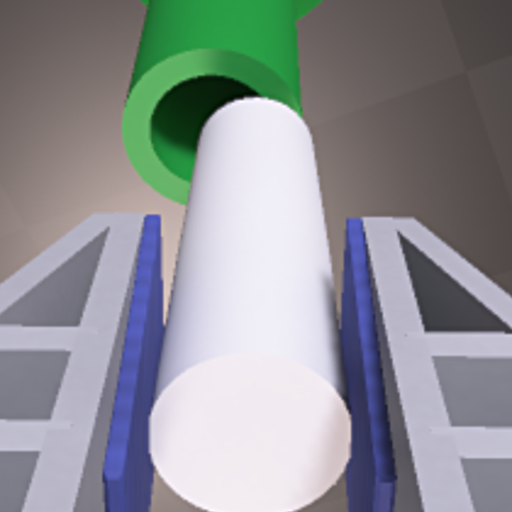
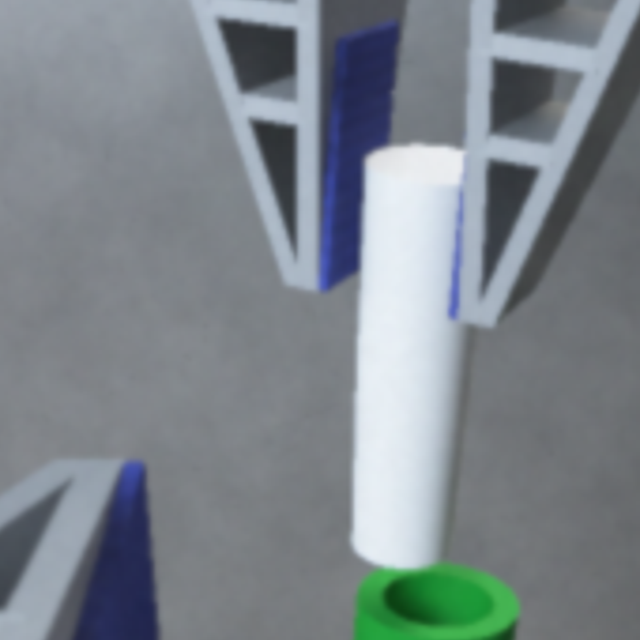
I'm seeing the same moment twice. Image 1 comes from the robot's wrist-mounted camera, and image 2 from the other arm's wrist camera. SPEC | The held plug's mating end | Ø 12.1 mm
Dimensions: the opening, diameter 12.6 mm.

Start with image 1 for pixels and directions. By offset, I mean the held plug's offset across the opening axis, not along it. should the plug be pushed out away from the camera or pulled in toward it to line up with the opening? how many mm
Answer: pushed out away from the camera, 1.6 mm

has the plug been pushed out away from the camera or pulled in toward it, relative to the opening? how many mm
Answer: pulled in toward the camera, 1.6 mm

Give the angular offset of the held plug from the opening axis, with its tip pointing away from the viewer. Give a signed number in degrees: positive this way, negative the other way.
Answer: 3

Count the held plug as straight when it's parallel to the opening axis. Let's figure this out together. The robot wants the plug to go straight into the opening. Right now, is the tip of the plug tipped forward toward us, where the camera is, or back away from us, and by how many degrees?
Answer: Back away from us, 3 degrees.

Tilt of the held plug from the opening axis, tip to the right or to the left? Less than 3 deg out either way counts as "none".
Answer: none
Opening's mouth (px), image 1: (212, 132)
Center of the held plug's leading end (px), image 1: (255, 151)
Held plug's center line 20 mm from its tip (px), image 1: (253, 256)
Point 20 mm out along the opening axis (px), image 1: (203, 239)
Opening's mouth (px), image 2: (438, 599)
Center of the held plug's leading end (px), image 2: (402, 542)
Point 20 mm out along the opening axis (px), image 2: (455, 433)
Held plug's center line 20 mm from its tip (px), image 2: (414, 375)
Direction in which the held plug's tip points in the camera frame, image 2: [-0.07, 0.90, 0.42]
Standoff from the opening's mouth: 6.5 mm
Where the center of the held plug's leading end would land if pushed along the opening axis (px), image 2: (397, 595)
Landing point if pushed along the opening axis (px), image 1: (256, 120)
